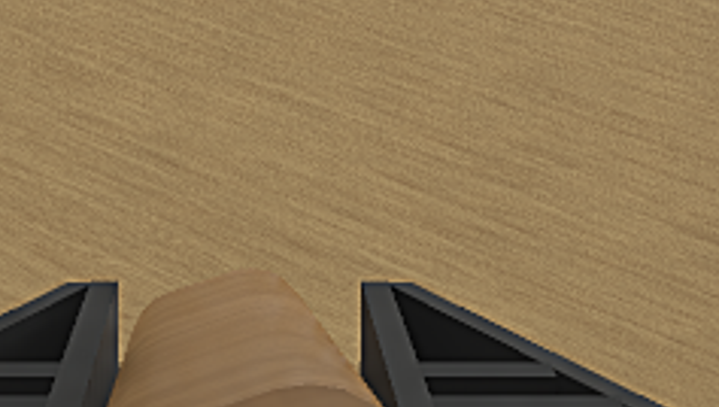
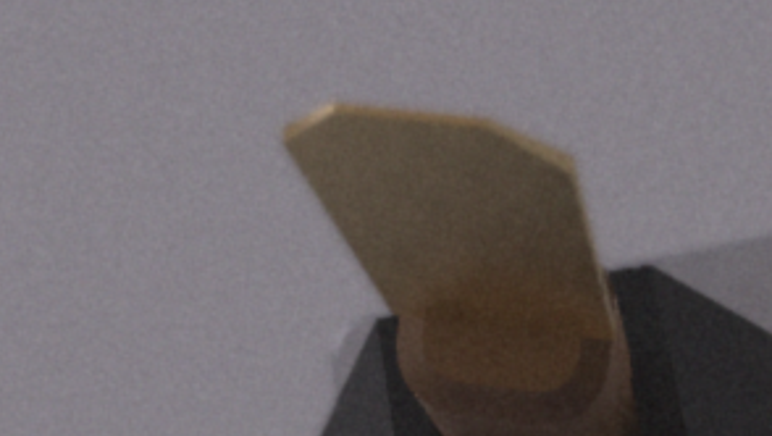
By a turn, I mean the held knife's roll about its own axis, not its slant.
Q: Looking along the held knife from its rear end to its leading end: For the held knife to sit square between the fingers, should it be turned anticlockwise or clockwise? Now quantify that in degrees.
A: Clockwise, 18°
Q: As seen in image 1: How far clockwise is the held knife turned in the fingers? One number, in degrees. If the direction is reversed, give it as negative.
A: -18
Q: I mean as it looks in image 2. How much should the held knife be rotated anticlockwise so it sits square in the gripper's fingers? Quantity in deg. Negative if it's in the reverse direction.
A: 18
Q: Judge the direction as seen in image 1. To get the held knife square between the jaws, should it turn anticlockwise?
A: No
